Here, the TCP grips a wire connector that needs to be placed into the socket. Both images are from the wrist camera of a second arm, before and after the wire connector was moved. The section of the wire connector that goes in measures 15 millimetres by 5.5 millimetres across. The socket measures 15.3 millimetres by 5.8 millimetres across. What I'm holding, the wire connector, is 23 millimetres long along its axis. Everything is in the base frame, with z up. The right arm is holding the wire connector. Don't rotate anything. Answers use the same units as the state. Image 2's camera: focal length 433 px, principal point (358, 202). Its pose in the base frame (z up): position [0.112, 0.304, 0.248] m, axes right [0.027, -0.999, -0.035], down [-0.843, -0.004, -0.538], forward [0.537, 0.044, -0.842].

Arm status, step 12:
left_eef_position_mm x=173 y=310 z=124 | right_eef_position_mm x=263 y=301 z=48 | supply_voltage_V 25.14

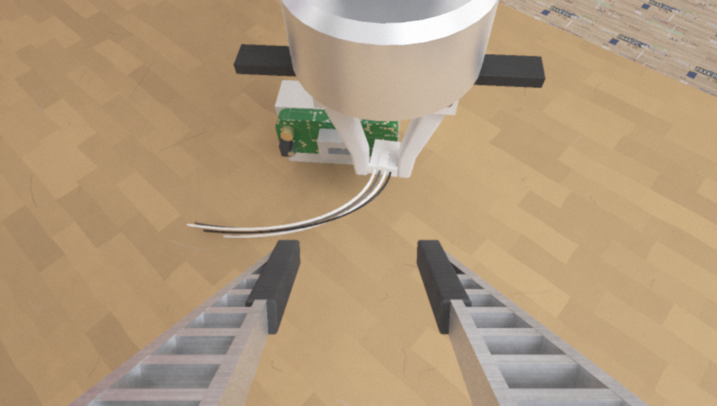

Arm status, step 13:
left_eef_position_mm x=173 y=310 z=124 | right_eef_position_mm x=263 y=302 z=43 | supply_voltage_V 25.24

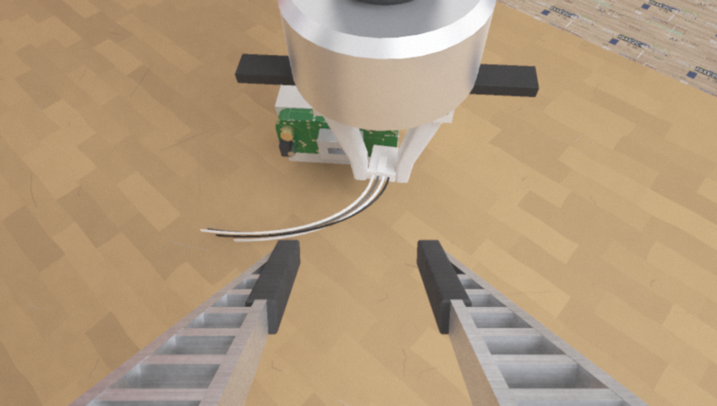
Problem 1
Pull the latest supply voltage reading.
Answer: 25.24 V
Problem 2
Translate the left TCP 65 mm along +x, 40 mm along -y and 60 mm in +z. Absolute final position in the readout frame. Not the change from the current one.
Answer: x=238 y=270 z=184
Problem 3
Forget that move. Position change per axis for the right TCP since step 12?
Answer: x=0 y=1 z=-5
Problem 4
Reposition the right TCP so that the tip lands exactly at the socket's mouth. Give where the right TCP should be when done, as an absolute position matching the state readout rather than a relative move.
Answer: x=266 y=330 z=37
